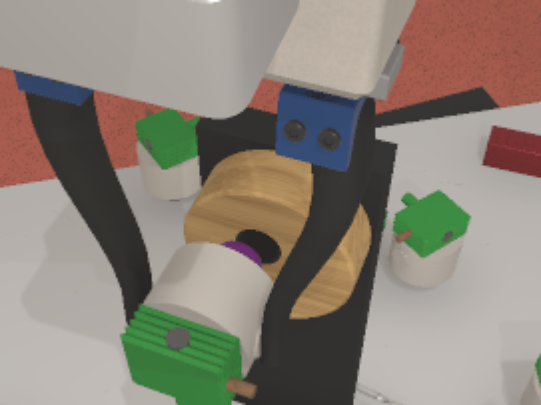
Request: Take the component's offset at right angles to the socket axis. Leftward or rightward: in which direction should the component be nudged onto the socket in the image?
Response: Rightward
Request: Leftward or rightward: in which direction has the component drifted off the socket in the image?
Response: Leftward
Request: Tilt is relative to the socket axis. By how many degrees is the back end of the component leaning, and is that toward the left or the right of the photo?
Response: 2°, toward the left.
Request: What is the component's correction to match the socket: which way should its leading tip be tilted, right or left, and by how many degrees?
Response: Left, 2 degrees
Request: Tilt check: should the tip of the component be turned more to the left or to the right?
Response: left
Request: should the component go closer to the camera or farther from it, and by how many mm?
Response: farther from the camera, 3.9 mm
